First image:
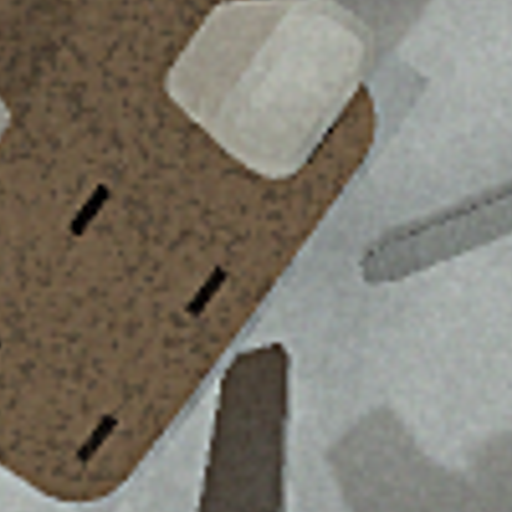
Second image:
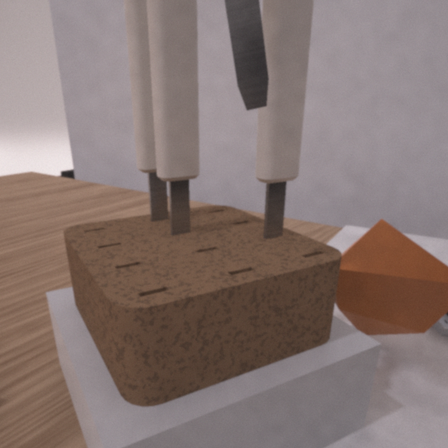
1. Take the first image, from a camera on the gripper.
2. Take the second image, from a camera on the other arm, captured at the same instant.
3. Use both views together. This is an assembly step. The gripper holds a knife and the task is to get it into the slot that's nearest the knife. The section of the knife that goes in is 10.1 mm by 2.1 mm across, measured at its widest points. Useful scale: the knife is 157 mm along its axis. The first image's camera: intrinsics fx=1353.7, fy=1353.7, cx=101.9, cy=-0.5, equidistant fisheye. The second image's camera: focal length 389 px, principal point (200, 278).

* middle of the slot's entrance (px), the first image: (206, 291)
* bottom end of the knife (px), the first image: (259, 351)
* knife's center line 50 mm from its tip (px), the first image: (243, 494)
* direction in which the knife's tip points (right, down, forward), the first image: [0.15, -0.09, 0.98]
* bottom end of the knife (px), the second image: (256, 108)
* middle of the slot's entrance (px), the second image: (241, 271)
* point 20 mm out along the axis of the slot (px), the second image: (242, 222)
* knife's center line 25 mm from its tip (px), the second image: (244, 22)
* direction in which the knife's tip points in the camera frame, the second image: [0.21, 0.88, 0.42]
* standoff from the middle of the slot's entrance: 59.0 mm
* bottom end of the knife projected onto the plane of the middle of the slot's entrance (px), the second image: (249, 269)
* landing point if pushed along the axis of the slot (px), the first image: (219, 276)
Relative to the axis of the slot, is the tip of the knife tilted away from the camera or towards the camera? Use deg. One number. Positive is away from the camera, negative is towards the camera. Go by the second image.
2
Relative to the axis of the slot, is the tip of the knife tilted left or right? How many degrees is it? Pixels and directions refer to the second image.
right, 11°
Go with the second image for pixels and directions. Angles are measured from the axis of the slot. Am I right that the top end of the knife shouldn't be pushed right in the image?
No
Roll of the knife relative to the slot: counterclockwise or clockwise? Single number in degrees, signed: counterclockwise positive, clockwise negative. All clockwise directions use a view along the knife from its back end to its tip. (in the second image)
-36
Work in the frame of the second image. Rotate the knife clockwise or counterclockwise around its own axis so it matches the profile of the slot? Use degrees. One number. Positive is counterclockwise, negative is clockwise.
36
